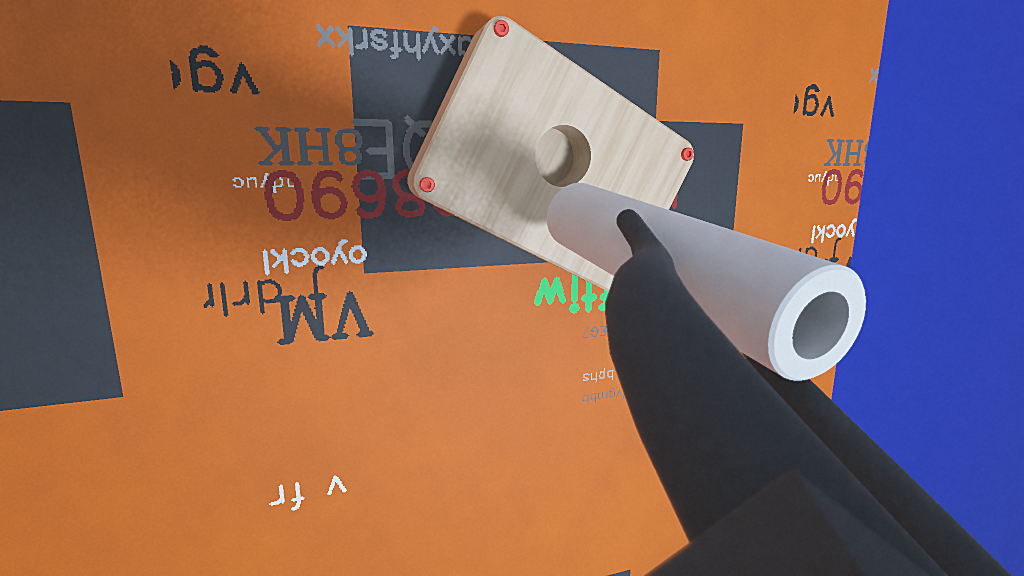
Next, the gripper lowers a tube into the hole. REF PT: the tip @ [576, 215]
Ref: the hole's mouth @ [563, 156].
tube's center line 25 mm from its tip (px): [610, 230]
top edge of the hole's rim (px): [566, 125]
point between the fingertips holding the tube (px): [670, 256]
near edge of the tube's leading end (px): [547, 214]
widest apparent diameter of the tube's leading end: 66 px
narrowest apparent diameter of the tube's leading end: 57 px
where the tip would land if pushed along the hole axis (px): [550, 210]
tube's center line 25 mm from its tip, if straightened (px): [608, 222]
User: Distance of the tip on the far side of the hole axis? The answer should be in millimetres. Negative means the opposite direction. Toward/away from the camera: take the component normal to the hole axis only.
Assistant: -3.7
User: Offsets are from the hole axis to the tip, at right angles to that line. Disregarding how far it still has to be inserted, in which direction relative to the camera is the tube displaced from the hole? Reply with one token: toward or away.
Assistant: toward
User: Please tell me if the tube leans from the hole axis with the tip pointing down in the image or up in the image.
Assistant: up
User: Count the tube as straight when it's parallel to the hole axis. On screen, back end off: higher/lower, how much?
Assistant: Lower, 6°
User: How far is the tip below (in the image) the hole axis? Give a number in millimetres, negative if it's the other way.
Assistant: 22.1
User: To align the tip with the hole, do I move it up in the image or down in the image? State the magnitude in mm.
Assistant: 22.1 mm up
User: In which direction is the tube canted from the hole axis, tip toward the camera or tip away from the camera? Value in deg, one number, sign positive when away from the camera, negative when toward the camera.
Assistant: -2
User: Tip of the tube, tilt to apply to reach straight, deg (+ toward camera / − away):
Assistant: -2°
